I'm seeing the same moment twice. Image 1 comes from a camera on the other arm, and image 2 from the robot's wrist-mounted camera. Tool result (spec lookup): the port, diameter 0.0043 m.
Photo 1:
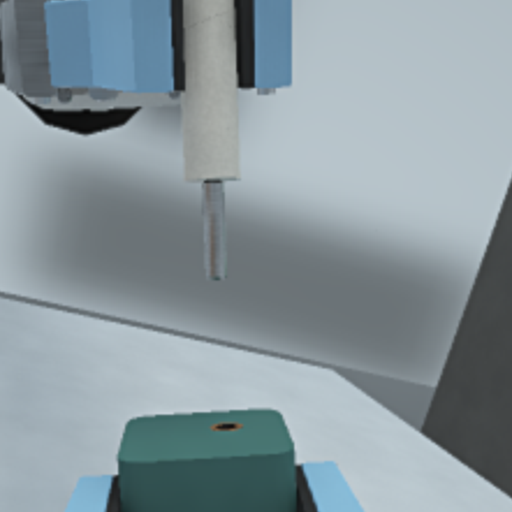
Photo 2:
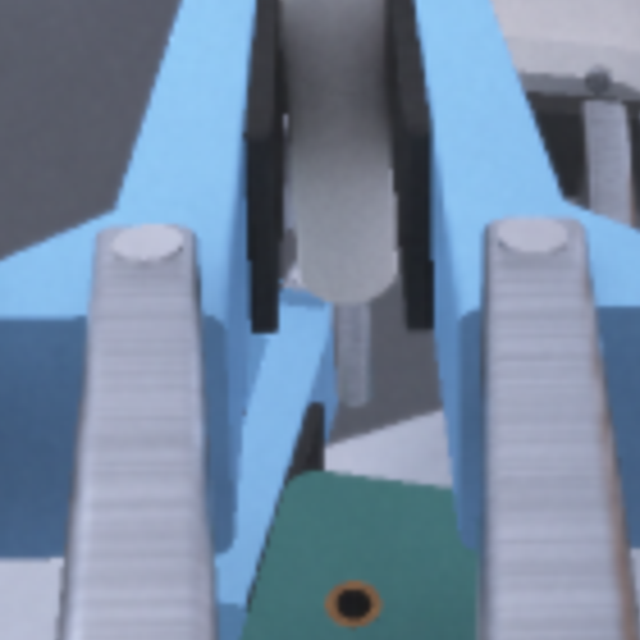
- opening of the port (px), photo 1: (226, 426)
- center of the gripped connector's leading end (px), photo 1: (216, 279)
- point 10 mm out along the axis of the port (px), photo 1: (223, 377)
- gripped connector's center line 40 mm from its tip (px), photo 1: (207, 52)
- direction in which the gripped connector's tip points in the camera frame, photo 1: [0.05, 0.98, 0.18]
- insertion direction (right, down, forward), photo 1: [0.06, 0.97, 0.25]
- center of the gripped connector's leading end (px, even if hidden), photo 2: (355, 396)
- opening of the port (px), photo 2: (353, 604)
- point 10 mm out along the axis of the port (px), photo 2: (352, 538)
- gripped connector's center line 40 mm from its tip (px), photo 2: (337, 95)
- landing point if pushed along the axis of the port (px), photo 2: (358, 592)
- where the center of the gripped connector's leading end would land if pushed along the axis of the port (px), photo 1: (225, 429)
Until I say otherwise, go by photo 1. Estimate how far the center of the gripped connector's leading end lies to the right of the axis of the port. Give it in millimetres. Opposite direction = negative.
-0.3
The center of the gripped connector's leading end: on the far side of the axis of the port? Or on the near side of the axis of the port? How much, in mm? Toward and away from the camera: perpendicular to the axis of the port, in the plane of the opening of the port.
near side, 1.7 mm
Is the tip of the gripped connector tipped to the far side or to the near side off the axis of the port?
near side
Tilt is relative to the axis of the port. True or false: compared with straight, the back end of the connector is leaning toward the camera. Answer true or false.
false
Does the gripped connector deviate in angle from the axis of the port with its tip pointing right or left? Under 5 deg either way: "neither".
neither
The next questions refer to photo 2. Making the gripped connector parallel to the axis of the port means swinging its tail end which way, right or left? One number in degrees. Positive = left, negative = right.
-2
